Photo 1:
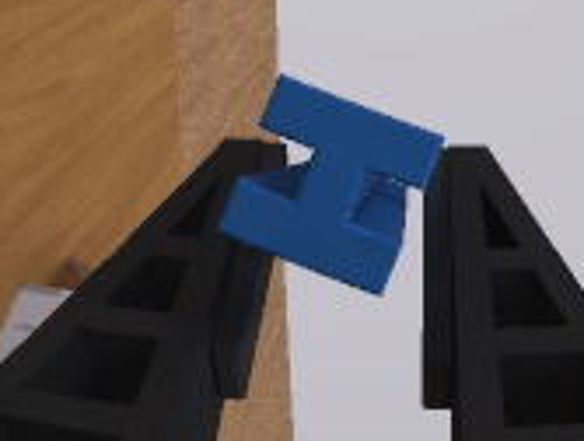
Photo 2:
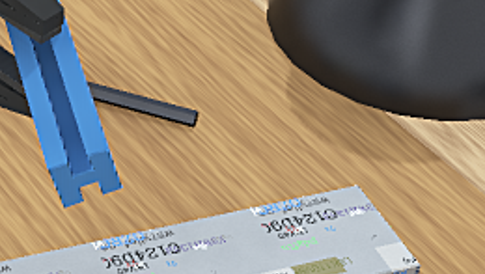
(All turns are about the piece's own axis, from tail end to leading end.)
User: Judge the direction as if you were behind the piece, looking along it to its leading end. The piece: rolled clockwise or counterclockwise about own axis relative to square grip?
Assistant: clockwise

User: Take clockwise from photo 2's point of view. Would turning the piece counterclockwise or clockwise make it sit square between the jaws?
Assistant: clockwise
